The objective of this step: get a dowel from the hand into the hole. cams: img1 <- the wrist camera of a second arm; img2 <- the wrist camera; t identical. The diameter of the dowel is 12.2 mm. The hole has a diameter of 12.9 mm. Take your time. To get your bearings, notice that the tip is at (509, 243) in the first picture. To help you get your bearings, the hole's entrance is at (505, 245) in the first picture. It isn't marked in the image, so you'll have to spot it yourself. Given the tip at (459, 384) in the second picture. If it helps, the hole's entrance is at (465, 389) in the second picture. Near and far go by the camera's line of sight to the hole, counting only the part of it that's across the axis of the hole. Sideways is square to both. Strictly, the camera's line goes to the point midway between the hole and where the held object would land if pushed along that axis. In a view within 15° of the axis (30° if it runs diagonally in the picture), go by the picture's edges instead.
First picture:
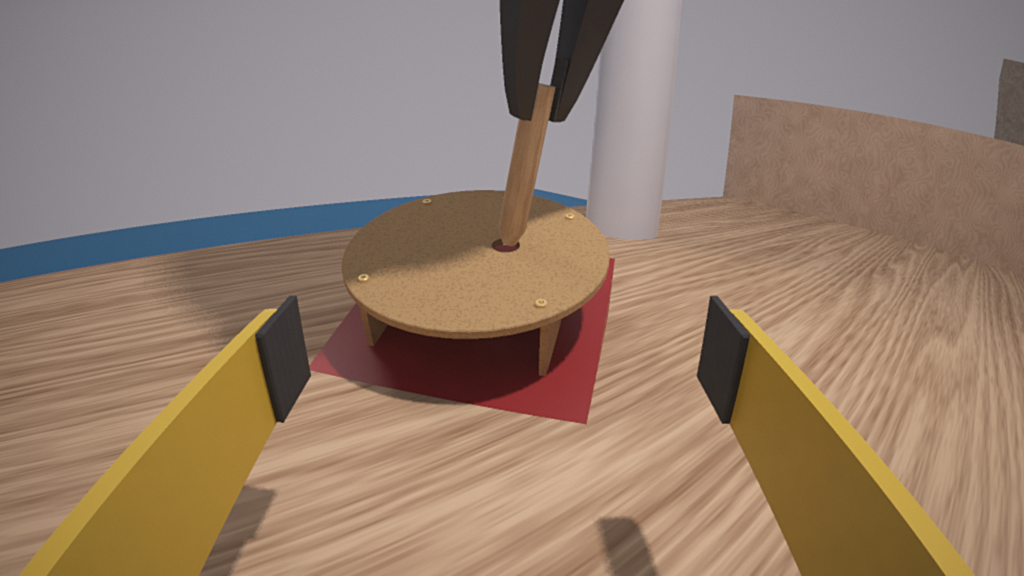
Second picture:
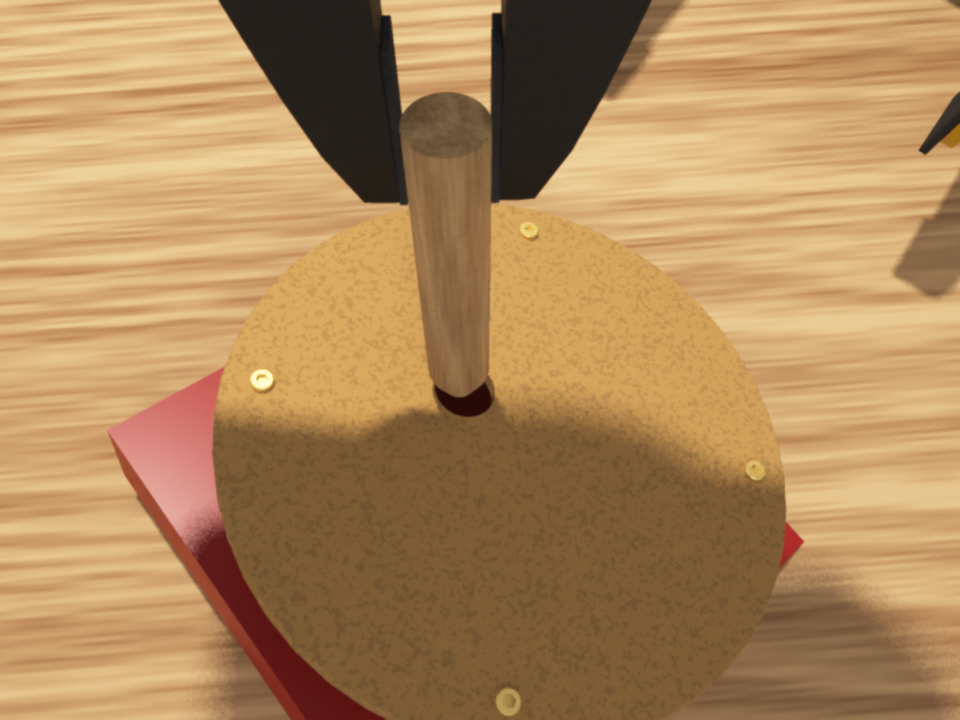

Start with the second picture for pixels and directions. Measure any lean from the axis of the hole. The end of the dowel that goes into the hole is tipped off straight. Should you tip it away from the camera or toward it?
toward
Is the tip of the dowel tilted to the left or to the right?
The tip is tilted to the right.
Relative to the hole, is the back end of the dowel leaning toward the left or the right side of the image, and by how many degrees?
Toward the left side, 12 degrees
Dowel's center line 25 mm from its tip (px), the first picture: (519, 190)
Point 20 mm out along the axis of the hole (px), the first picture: (505, 205)
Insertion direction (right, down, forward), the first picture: [0.01, 0.82, 0.57]
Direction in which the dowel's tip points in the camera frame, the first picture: [-0.18, 0.88, 0.45]
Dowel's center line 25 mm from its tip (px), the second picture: (456, 318)
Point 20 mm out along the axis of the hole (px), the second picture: (488, 340)
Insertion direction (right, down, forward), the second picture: [-0.23, 0.49, 0.84]
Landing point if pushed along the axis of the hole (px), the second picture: (458, 386)
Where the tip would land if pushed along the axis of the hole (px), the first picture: (509, 244)
